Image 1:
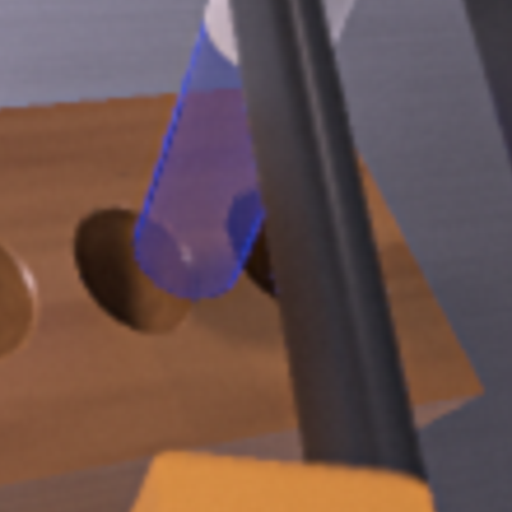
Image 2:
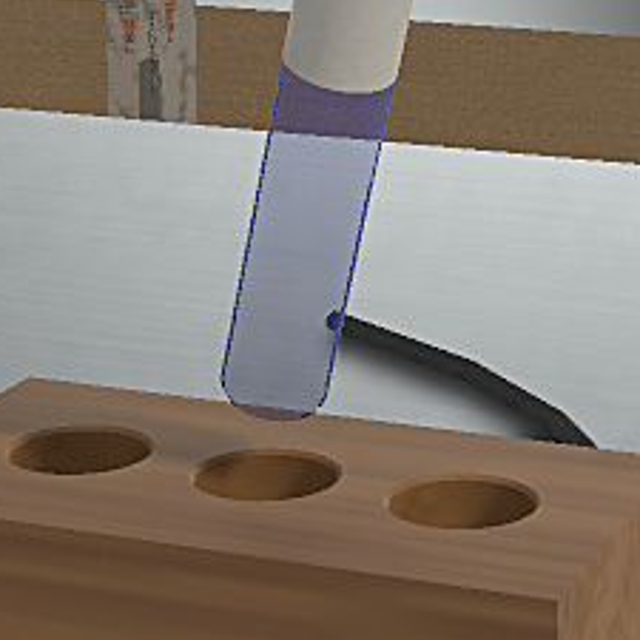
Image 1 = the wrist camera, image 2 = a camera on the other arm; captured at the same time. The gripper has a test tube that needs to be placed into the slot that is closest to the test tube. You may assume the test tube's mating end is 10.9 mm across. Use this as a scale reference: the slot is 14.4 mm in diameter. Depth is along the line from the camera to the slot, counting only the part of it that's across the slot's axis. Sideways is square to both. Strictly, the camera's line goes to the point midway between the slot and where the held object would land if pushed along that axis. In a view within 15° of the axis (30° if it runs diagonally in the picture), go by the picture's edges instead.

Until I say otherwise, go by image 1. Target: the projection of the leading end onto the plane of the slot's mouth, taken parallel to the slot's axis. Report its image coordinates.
[146, 286]

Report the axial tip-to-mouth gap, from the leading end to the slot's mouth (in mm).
7.8 mm

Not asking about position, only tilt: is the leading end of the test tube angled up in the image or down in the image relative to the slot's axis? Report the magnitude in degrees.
Down, 16 deg

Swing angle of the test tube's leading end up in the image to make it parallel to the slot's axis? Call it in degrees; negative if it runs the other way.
16

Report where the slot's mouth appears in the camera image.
[136, 267]

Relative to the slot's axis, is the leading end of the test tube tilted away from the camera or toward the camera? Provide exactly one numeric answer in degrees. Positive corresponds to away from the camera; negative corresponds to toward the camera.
11

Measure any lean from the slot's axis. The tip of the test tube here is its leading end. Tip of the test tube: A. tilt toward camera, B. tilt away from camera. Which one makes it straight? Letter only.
A

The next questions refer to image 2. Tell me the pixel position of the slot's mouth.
[265, 474]

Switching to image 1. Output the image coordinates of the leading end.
[184, 256]

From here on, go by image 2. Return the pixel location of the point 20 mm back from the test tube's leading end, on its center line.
[307, 225]

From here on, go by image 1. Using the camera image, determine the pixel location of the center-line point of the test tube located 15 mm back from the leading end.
[214, 175]

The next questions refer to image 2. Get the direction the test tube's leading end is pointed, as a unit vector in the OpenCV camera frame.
[-0.21, 0.88, 0.43]

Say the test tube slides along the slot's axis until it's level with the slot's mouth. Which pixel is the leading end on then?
[273, 466]

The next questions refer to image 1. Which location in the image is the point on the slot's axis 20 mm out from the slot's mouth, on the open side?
[237, 185]

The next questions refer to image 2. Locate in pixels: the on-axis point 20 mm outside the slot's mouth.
[264, 282]

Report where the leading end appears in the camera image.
[272, 392]

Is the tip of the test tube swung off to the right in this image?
No.

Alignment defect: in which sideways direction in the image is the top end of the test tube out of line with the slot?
Right
